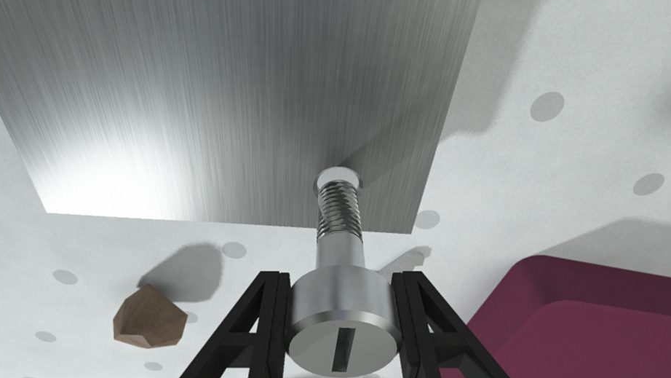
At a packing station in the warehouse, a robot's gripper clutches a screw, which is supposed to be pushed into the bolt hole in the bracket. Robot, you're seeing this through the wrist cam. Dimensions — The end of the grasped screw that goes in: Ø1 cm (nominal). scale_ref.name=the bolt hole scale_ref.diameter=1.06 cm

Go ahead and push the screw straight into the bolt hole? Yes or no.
Yes. It's lined up and straight, so push it straight in.
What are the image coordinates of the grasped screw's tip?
(338, 194)
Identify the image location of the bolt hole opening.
(338, 187)
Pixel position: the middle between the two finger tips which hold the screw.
(340, 281)
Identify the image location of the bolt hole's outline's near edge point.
(337, 170)
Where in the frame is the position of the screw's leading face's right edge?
(357, 194)
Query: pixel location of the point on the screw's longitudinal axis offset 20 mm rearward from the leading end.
(340, 256)
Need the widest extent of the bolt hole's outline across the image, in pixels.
42
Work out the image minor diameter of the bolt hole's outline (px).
34
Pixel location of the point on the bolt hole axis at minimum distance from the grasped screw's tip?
(338, 194)
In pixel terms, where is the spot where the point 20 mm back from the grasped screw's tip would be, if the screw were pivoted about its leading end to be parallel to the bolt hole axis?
(340, 256)
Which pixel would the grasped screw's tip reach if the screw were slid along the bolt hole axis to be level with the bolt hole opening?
(338, 187)
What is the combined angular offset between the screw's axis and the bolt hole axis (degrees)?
0
